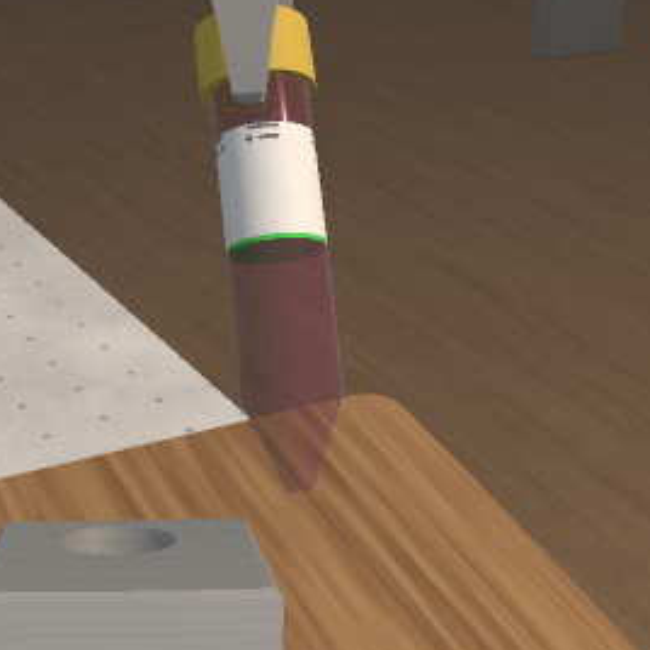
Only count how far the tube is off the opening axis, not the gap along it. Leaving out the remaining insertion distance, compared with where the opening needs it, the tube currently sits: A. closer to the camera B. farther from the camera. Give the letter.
B
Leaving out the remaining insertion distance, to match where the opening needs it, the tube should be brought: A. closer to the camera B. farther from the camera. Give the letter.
A
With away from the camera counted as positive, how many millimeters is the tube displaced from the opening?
12.6 mm
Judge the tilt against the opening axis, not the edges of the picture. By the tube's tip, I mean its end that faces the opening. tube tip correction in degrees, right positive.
-5
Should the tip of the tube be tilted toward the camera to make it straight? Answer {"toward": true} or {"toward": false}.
{"toward": false}
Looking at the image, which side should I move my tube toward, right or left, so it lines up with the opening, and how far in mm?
Left, 25.7 mm
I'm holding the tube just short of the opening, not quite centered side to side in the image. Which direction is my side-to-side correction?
Leftward.
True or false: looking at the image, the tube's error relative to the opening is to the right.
True
